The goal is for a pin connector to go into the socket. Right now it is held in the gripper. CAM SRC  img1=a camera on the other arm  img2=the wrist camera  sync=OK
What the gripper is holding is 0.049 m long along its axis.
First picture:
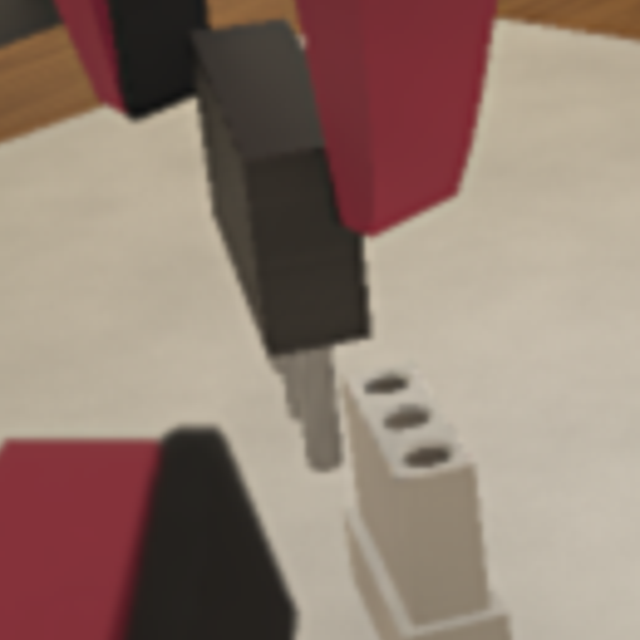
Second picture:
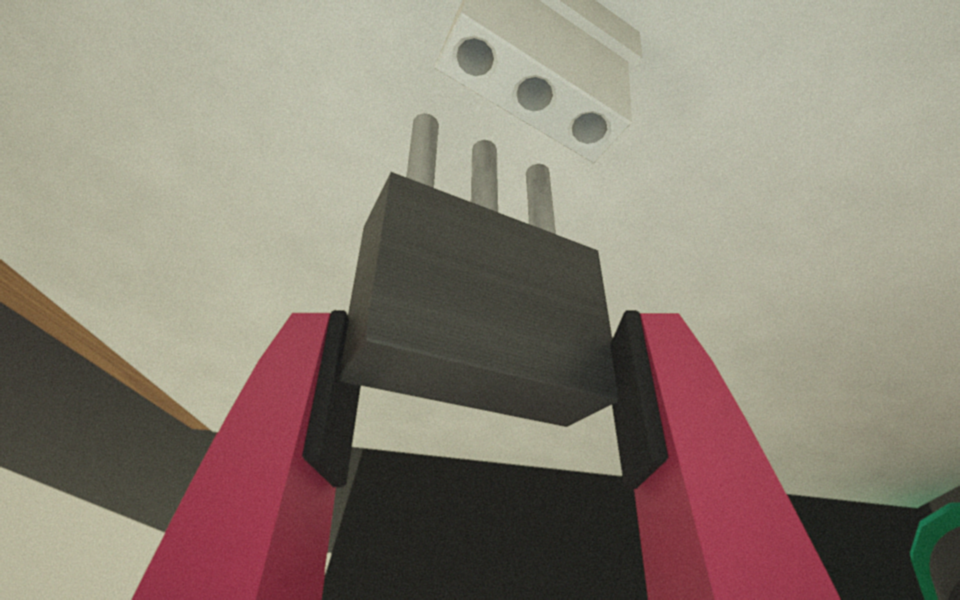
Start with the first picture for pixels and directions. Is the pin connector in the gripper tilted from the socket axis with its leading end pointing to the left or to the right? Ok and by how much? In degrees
1 degree left
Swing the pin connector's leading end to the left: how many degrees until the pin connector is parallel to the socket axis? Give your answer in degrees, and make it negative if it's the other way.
-1
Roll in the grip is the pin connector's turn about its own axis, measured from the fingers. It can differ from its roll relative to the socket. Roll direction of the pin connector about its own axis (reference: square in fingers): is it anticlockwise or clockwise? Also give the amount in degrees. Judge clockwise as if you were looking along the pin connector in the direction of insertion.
28 degrees clockwise
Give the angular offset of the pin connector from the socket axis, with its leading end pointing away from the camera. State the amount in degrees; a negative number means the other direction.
9
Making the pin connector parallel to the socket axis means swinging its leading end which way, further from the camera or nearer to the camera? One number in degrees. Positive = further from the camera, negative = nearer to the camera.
-9
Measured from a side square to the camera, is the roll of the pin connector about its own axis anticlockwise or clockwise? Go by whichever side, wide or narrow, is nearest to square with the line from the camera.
Anticlockwise
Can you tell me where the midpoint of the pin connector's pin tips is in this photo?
(305, 411)
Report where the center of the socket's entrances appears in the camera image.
(404, 416)
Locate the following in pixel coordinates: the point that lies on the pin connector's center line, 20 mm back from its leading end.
(290, 286)
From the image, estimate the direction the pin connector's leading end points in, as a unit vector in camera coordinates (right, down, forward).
[-0.02, 0.82, 0.57]
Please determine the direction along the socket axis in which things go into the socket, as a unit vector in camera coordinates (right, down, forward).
[0.04, 0.90, 0.44]
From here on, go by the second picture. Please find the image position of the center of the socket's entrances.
(534, 96)
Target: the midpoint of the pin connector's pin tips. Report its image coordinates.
(484, 149)
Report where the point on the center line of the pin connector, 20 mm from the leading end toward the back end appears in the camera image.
(484, 229)
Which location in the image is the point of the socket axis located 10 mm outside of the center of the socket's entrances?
(529, 129)
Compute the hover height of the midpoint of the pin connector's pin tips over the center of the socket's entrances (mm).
2.5
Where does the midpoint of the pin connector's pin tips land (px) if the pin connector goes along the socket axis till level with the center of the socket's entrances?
(486, 142)
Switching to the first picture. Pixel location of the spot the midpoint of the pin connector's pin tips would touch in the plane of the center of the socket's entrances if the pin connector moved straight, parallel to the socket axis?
(308, 427)
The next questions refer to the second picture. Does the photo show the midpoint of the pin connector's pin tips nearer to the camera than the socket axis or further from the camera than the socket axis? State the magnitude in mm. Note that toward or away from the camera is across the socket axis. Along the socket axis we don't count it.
11.0 mm further
